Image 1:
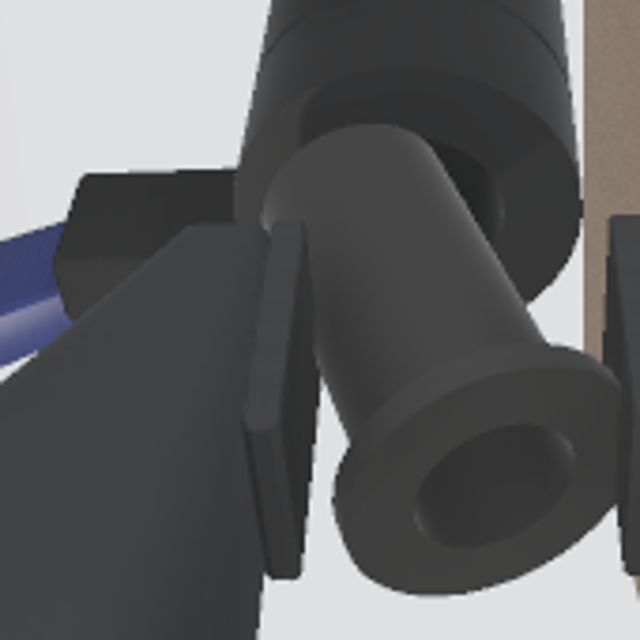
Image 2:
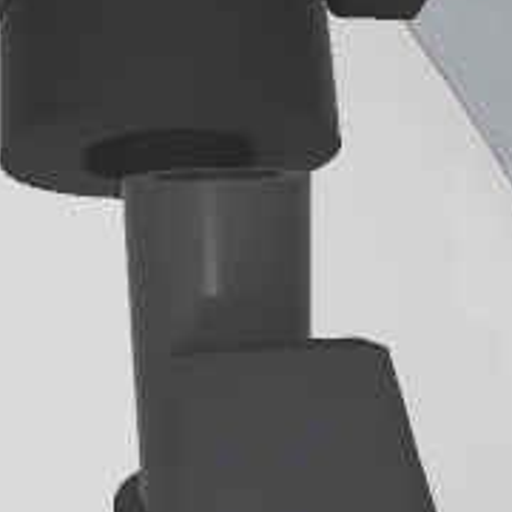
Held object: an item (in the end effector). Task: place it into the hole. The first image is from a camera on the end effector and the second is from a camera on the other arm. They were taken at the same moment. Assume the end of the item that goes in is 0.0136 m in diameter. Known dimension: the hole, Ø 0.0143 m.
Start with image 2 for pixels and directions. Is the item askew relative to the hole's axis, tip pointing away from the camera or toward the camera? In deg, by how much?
20° toward

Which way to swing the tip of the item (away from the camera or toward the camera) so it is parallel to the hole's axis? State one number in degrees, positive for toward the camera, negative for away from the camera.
-20

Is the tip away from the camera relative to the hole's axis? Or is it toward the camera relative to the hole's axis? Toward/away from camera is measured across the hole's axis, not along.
Toward

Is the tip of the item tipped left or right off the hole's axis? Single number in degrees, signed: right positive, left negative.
1

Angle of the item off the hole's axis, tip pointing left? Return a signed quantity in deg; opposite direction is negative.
-1

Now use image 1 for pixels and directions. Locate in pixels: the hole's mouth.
(408, 214)

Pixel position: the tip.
(354, 203)

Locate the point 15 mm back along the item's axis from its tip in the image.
(422, 339)

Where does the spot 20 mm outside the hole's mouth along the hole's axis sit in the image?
(399, 413)

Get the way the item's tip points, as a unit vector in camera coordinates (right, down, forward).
[-0.34, -0.56, 0.76]

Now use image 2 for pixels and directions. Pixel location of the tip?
(216, 174)

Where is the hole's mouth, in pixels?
(170, 158)

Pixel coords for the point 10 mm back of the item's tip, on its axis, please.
(220, 307)

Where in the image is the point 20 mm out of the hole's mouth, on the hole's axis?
(184, 418)

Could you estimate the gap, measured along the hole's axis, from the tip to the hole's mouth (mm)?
2.5

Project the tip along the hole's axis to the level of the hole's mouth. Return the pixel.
(214, 142)

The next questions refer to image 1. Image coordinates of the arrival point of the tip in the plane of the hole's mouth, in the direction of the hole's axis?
(356, 181)

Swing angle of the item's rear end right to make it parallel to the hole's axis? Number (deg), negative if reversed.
-20

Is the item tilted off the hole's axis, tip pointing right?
No

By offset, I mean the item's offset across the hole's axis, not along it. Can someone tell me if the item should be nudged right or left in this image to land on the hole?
It should be nudged right.

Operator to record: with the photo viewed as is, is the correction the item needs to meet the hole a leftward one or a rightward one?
Rightward
